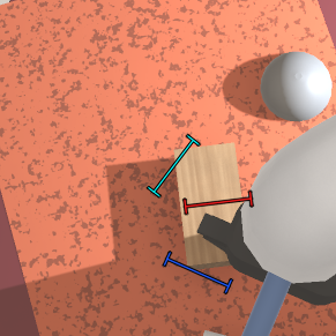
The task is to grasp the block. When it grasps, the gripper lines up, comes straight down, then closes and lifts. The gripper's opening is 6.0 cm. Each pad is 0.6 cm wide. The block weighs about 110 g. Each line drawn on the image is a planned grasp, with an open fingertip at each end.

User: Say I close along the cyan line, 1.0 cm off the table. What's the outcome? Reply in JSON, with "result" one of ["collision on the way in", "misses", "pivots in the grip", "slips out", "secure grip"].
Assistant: {"result": "slips out"}
